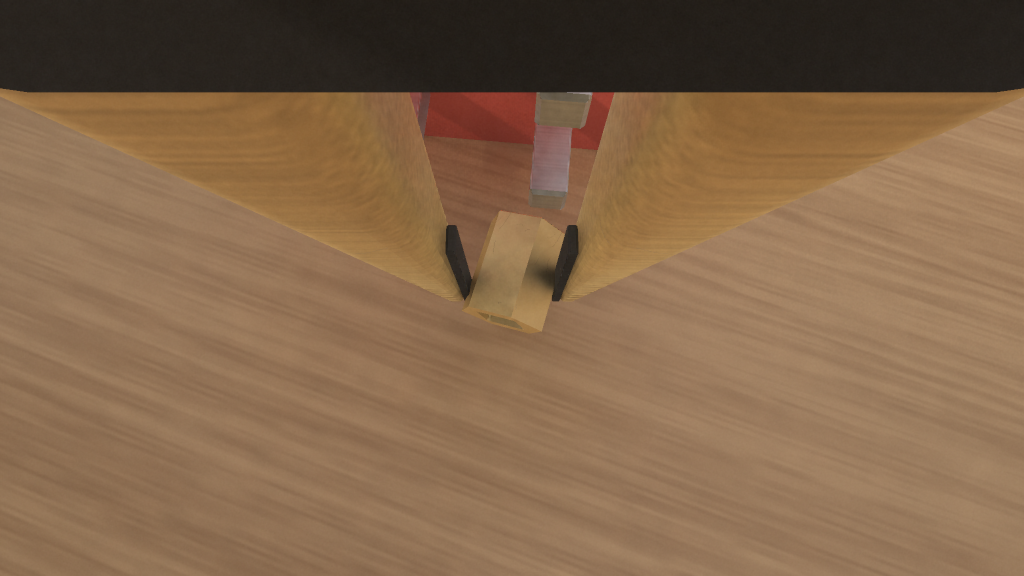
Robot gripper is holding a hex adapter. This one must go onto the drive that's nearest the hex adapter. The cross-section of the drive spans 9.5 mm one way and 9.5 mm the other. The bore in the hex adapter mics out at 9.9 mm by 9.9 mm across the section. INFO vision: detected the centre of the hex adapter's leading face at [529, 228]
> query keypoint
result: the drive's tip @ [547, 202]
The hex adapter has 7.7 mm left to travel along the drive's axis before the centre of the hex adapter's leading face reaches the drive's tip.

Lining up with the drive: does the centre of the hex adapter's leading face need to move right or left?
right
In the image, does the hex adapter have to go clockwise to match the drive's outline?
Yes.
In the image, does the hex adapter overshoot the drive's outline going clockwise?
No.
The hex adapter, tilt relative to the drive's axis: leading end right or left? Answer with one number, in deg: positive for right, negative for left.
11
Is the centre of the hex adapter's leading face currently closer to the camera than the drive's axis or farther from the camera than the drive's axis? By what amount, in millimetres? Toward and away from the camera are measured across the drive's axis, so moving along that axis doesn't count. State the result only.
0.4 mm closer
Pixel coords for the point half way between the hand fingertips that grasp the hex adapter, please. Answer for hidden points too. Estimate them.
[511, 291]
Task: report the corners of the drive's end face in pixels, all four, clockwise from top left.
[532, 193], [564, 196], [561, 209], [530, 207]
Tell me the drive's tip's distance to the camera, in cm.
12.3 cm
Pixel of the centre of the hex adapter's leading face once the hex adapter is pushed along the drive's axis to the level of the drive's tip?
[531, 200]
